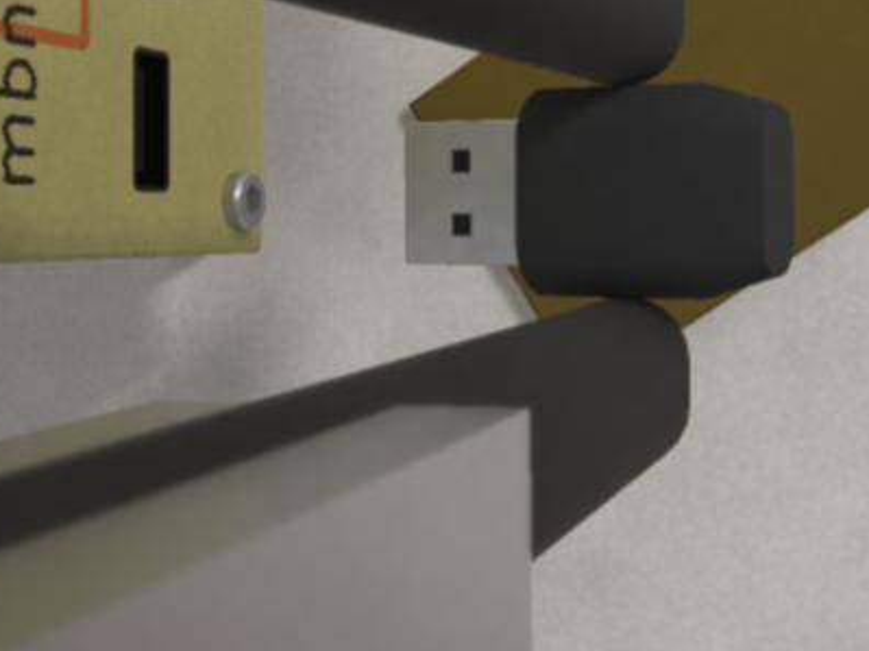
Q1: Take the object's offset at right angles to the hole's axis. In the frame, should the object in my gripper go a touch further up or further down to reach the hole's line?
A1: up

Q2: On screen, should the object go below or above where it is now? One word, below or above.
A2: above

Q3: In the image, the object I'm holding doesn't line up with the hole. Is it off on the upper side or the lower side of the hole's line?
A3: lower

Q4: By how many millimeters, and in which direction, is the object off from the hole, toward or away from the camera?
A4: 4 mm toward the camera

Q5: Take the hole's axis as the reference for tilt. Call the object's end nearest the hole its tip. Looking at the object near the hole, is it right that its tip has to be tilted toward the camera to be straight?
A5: Yes

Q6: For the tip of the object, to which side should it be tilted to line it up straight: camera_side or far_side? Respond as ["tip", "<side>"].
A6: ["tip", "camera_side"]
